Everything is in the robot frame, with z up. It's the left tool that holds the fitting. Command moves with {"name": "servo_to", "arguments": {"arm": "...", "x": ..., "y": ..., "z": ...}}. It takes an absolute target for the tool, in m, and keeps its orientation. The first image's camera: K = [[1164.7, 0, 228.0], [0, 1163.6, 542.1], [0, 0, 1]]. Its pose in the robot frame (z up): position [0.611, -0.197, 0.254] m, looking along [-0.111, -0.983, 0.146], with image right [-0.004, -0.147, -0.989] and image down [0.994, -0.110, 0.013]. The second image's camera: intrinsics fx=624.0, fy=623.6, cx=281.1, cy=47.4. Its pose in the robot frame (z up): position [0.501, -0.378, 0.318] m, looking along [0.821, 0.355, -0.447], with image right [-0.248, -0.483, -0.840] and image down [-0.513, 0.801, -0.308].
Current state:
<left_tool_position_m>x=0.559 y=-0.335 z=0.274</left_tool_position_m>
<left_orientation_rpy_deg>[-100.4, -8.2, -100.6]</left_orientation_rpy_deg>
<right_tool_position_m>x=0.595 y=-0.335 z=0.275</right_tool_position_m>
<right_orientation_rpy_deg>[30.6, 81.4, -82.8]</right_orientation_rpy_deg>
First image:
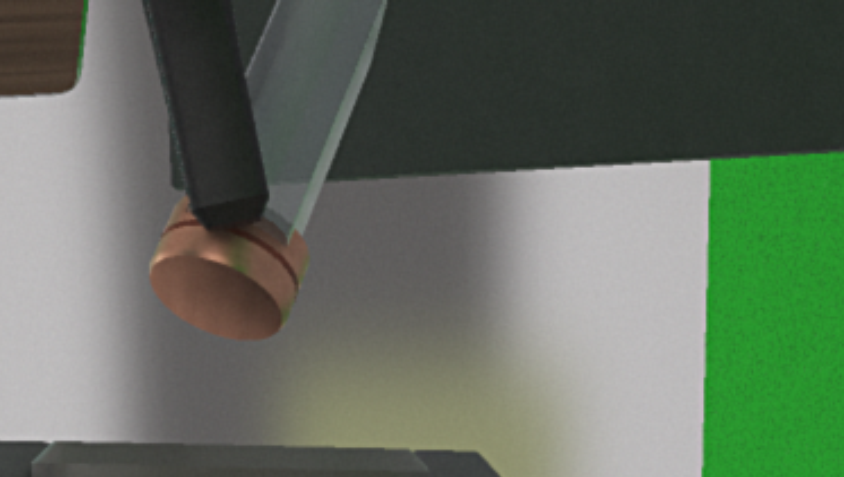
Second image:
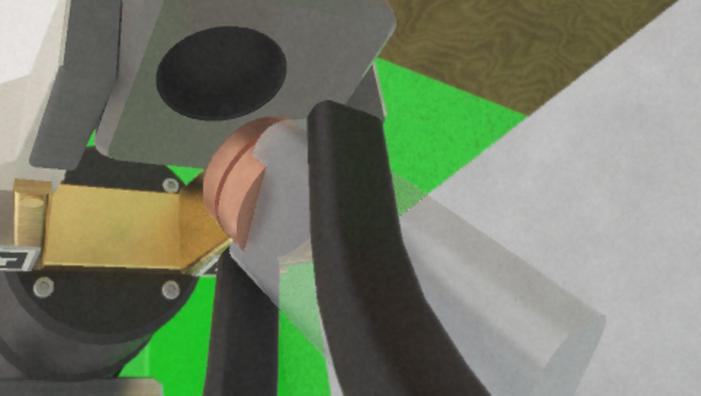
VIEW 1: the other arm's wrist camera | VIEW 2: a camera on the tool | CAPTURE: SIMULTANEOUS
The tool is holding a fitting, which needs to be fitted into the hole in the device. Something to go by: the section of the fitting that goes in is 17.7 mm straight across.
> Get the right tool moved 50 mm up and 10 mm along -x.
{"name": "servo_to", "arguments": {"arm": "right", "x": 0.585, "y": -0.335, "z": 0.325}}
